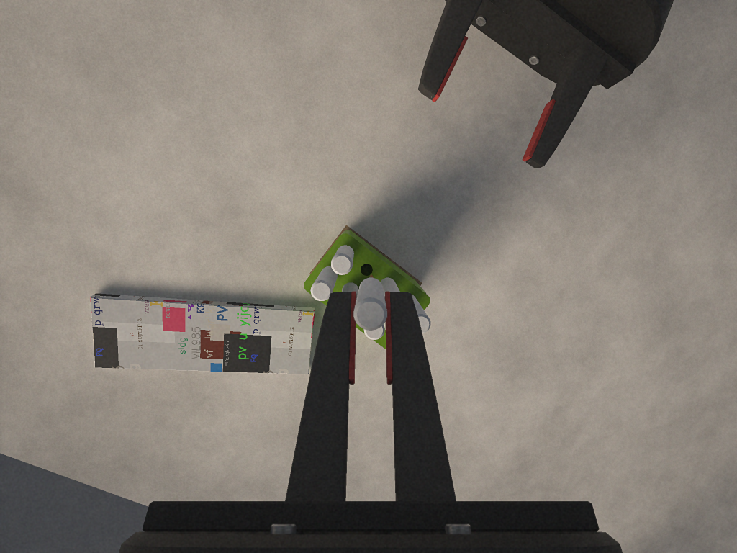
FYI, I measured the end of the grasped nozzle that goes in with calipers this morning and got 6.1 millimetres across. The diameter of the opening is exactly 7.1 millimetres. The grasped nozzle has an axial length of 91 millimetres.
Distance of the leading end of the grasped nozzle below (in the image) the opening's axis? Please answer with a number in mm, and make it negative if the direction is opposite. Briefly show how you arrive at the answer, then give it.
Leading end at (371, 275), opening at (366, 269)
Gap along the axis ≈ 17.8 mm
Pushed straight in, it lands at (370, 270)
Its miss has a component of 0.9 px down in the image
Scale that way ≈ 1.7 px/mm
Offset = 0.9 / 1.7 = 0.5 mm
So: 0.5
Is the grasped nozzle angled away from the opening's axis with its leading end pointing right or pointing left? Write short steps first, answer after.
Leading end at (371, 275)
50 mm back along its center line: (370, 291)
If it were straight, that would be at (375, 296)
The difference has a component of 4.4 px left
At about 2.5 px/mm, that's 4.4 / 2.5 = 1.8 mm
Its rear end leans asin(1.8 / 50) = 2° that way, so its leading end points right
So: right
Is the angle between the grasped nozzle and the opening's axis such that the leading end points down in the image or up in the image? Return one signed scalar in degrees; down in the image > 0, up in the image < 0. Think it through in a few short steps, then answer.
Leading end at (371, 275)
50 mm back along its center line: (370, 291)
If it were straight, that would be at (375, 296)
The difference has a component of 5.2 px up in the image
At about 2.45 px/mm, that's 5.2 / 2.45 = 2.1 mm
Its rear end leans asin(2.1 / 50) = 2° that way, so its leading end points down in the image
So: 2
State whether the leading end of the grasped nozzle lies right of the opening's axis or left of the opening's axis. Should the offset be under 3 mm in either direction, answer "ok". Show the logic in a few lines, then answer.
Leading end at (371, 275), opening at (366, 269)
Gap along the axis ≈ 17.8 mm
Pushed straight in, it lands at (370, 270)
Its miss has a component of 3.7 px right
Scale that way ≈ 1.72 px/mm
Offset = 3.7 / 1.72 = 2.2 mm
So: ok
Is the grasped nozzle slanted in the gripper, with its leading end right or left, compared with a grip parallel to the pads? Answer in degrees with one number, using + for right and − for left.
0
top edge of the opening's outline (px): (366, 263)
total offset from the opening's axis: 2.2 mm
